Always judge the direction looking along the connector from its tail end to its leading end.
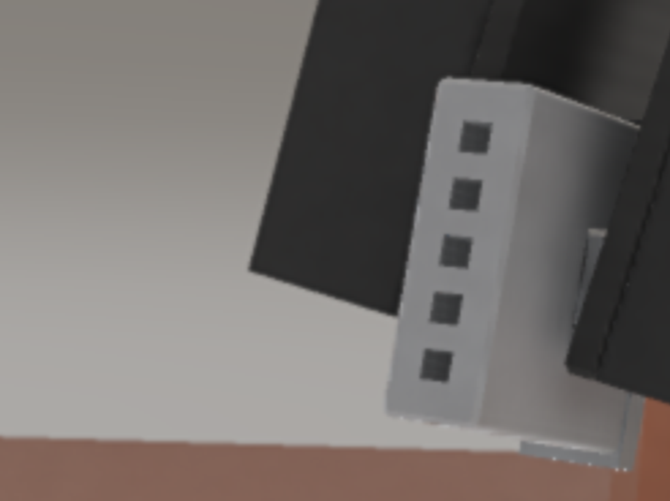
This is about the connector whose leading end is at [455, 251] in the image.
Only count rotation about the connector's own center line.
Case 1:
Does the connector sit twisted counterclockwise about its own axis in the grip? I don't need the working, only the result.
no
